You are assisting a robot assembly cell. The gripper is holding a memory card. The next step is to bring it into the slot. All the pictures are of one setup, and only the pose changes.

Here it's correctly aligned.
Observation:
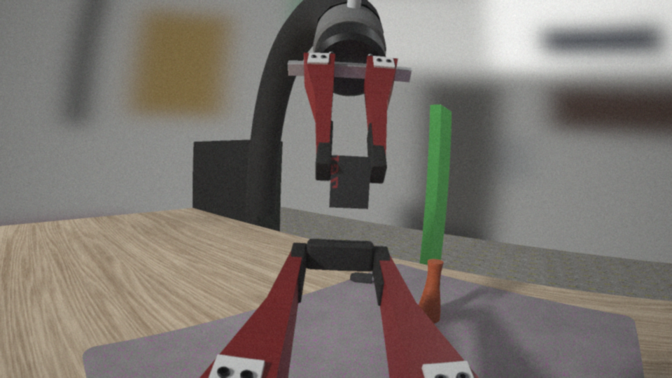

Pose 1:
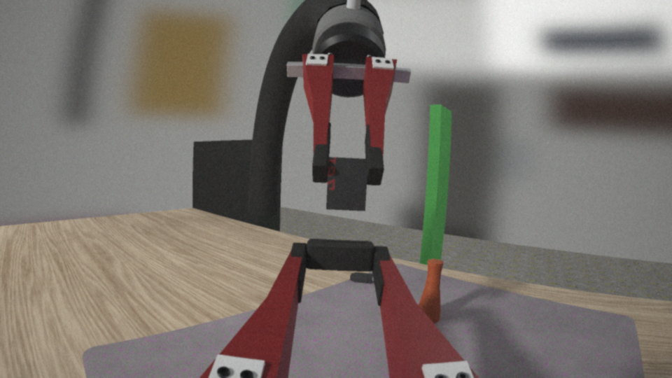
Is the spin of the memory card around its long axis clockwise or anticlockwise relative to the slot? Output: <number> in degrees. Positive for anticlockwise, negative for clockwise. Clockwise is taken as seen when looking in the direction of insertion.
-1
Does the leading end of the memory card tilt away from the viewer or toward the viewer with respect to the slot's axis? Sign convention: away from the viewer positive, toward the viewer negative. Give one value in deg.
0
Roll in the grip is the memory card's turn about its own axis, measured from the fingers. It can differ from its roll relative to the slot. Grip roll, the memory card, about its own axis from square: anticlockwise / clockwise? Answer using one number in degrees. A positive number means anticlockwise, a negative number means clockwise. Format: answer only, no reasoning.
0

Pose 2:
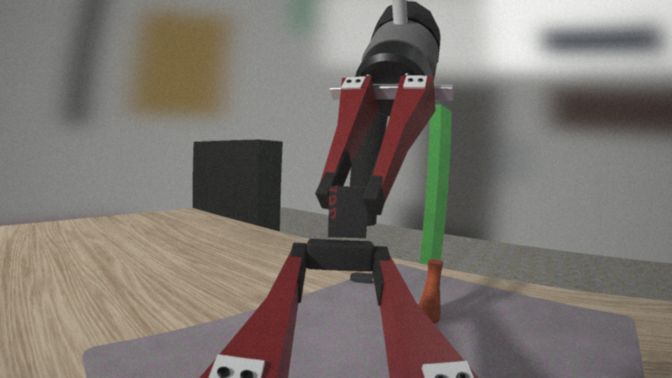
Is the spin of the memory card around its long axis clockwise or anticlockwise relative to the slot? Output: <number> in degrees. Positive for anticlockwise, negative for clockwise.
0
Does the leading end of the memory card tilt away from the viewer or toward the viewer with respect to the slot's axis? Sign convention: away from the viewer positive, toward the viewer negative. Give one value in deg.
0
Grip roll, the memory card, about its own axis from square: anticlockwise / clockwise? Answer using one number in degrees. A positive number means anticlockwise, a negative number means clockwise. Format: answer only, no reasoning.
+24

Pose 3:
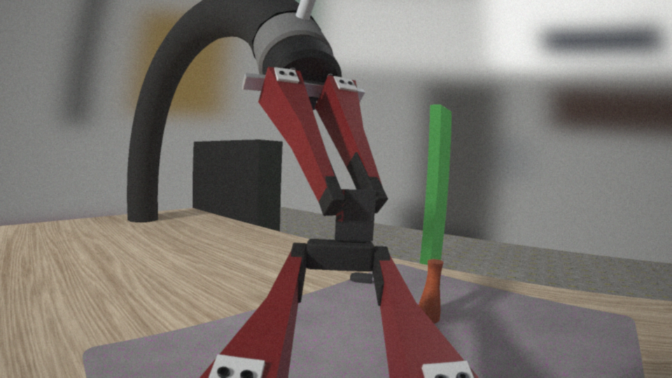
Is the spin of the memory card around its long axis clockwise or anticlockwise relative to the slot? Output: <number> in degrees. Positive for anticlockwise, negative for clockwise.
+3
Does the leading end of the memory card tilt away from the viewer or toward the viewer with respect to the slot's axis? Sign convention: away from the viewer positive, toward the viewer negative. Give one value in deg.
0
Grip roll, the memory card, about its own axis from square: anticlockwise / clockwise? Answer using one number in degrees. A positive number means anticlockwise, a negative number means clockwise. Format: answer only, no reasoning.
-24

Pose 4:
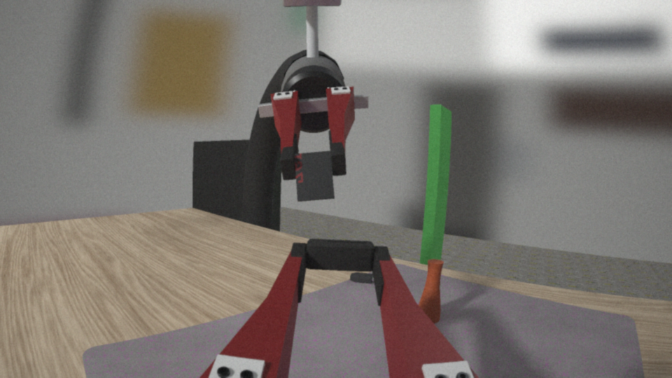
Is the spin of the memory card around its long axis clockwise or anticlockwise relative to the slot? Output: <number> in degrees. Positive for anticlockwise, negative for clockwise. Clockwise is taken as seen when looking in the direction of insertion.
0
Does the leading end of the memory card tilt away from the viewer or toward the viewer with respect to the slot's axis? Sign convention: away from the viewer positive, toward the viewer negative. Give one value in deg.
-17
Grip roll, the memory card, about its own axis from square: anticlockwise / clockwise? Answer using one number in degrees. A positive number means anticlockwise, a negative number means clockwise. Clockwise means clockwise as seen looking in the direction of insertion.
0

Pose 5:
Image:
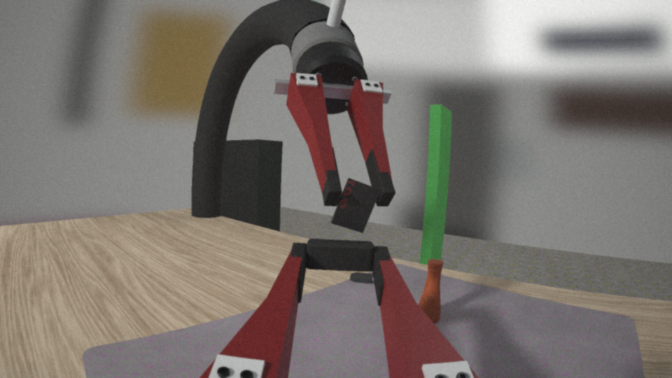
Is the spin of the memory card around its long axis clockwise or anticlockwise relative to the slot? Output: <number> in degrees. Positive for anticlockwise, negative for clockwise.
+16
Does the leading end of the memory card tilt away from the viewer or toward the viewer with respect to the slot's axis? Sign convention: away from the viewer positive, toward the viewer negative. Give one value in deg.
0
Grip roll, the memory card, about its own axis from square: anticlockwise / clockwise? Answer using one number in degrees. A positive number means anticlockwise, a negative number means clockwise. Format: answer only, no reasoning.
+1

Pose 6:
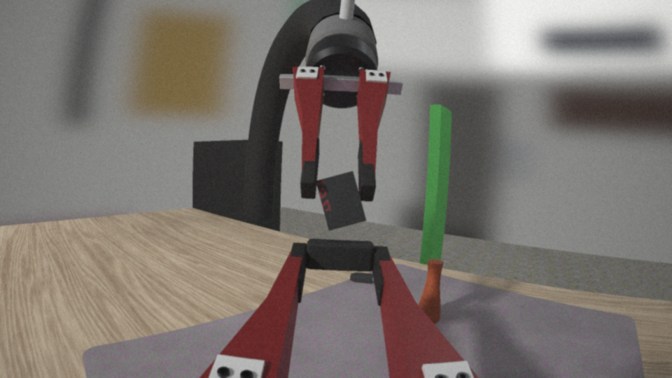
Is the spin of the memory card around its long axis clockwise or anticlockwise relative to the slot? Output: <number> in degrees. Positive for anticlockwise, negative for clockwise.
0
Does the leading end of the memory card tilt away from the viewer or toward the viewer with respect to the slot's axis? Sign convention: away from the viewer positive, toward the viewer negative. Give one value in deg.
-8
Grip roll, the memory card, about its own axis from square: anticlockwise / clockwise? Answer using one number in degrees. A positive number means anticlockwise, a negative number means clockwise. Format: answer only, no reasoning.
-1

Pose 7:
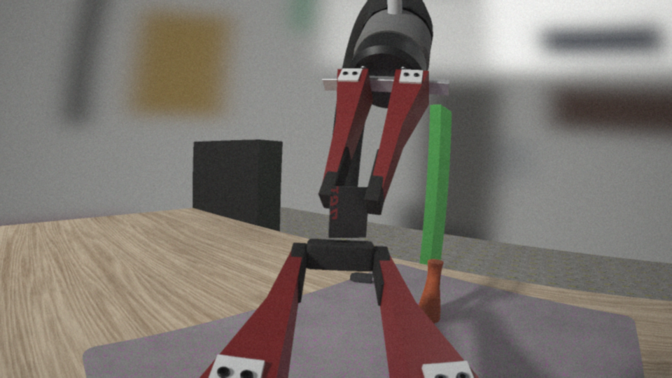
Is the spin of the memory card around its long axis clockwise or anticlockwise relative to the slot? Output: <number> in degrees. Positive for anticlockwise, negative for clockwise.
+12
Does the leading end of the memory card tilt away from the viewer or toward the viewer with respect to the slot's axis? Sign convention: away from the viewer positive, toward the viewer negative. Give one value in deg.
+1
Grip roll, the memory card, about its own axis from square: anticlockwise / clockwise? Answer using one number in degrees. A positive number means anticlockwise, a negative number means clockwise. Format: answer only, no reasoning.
+30
